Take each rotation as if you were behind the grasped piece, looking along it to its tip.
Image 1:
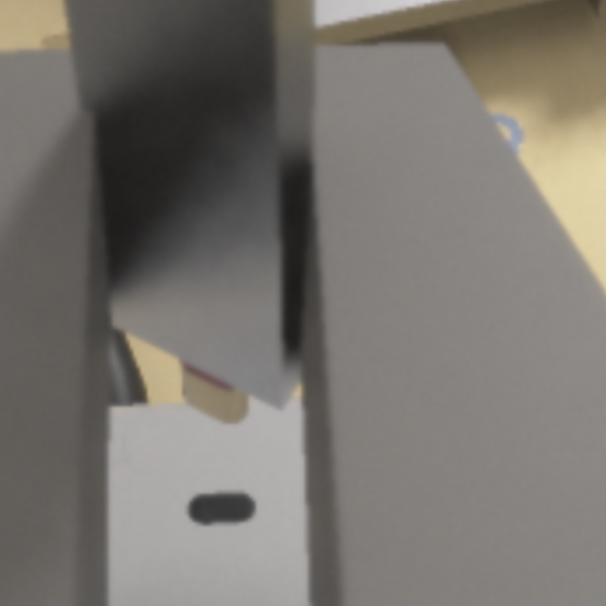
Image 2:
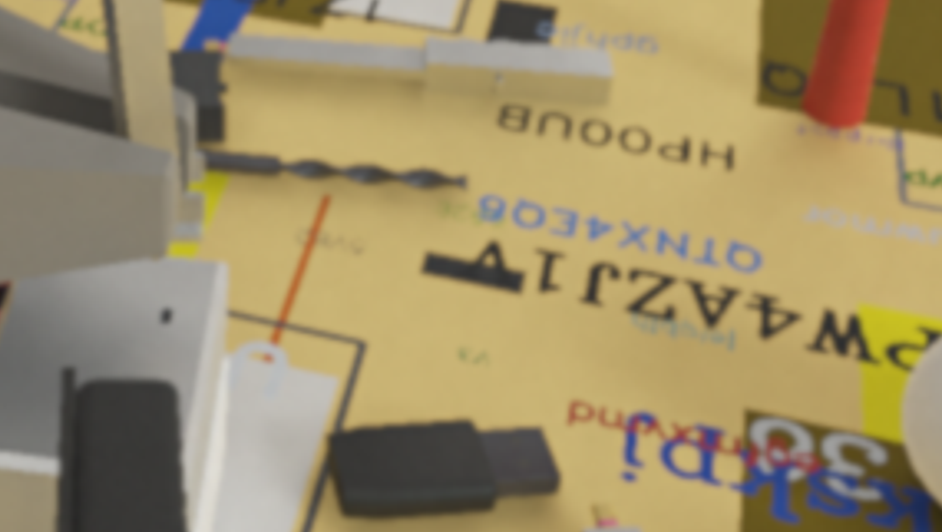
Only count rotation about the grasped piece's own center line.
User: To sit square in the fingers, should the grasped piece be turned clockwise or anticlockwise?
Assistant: Anticlockwise
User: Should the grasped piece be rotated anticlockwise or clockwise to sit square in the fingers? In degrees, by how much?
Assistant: 31° anticlockwise
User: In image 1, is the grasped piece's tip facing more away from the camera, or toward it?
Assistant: Away
